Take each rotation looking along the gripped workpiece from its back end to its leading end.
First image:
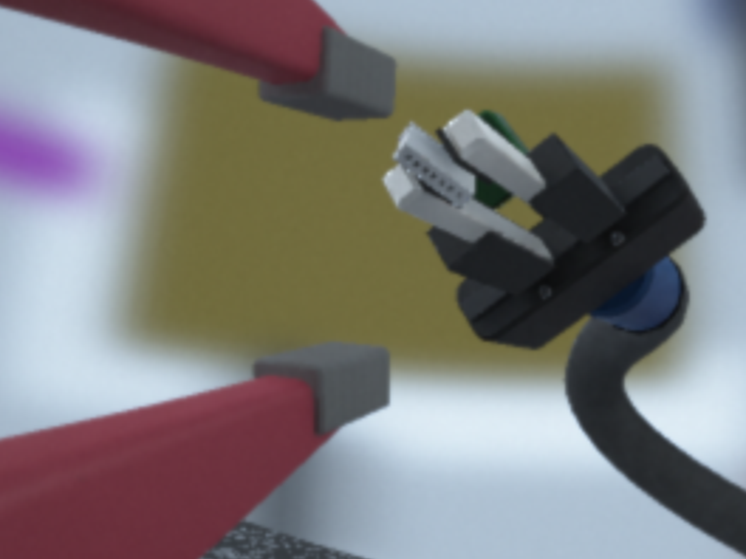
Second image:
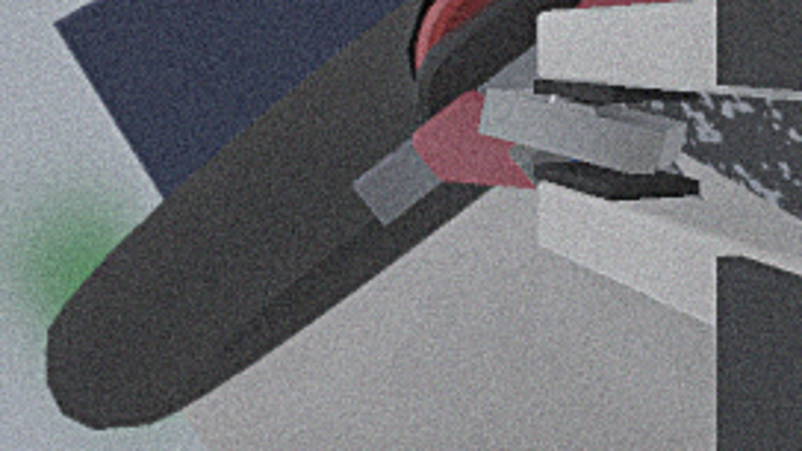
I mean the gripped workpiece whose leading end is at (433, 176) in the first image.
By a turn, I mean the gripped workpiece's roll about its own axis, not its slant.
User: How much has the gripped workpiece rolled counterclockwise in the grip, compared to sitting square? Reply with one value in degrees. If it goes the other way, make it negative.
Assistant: -13

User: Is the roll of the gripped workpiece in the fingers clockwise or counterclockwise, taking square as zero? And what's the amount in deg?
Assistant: Clockwise, 13°
